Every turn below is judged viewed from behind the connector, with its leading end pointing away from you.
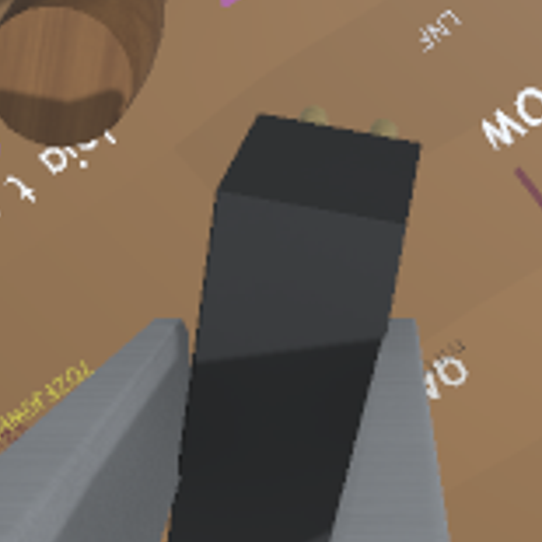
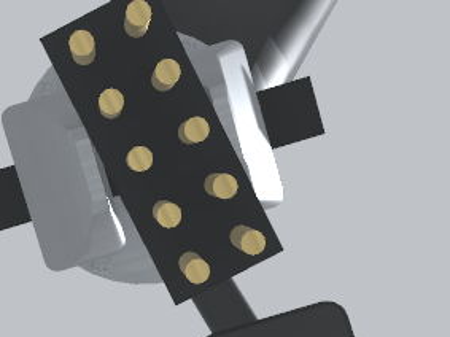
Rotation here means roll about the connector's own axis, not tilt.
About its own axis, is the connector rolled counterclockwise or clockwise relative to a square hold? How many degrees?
11° clockwise
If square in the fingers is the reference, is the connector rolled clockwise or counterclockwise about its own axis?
clockwise
